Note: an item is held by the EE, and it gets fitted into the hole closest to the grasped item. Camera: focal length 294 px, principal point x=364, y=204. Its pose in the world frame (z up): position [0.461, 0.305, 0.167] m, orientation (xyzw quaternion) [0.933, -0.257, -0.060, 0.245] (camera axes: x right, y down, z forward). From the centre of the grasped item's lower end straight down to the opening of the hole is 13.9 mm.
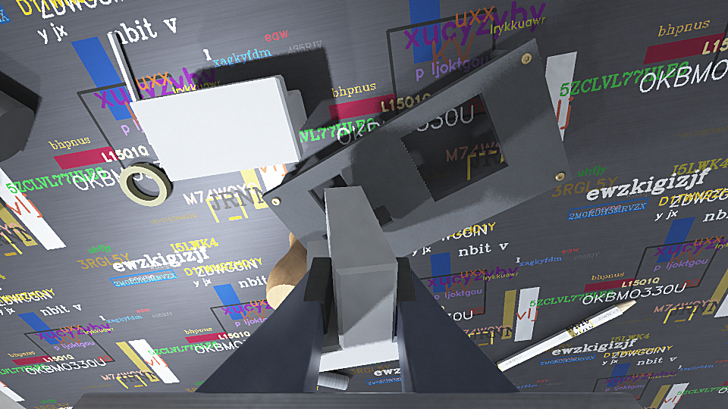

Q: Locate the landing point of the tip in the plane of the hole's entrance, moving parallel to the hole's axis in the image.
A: x=345, y=207
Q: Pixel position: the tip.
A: x=343, y=221
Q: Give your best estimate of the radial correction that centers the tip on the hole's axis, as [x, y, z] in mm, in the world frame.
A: [-1.3, -1.5, 0.0]
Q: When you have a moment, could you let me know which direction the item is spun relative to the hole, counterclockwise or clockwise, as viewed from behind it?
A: Clockwise
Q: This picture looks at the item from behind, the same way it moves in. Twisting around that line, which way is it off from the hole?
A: Clockwise.
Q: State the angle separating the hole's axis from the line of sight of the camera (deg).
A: 31°
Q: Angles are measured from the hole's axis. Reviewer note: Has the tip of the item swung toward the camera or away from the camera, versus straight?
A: The tip has swung 7° away from the camera.
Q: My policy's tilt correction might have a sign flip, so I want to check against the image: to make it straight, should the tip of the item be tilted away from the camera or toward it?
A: The tip should be tilted toward the camera.
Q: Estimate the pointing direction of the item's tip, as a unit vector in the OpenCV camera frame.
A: [-0.17, -0.39, 0.91]
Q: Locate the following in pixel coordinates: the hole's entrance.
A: x=344, y=210
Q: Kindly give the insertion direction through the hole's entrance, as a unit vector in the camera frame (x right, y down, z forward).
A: [-0.01, -0.49, 0.87]
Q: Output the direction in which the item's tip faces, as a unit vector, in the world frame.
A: [-0.19, -0.01, -0.98]
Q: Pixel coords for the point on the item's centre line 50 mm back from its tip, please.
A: x=359, y=287
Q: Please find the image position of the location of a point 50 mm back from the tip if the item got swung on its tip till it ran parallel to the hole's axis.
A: x=336, y=300
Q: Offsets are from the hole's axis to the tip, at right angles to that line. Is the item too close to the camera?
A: Yes.
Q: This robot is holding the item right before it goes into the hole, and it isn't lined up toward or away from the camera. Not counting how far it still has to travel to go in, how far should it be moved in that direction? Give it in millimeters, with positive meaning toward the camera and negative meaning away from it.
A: -2.0 mm
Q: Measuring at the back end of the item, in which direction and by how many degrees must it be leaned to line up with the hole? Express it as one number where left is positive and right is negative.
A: +8°
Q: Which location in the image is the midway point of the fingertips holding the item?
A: x=360, y=272
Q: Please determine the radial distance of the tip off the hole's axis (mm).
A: 2.0 mm
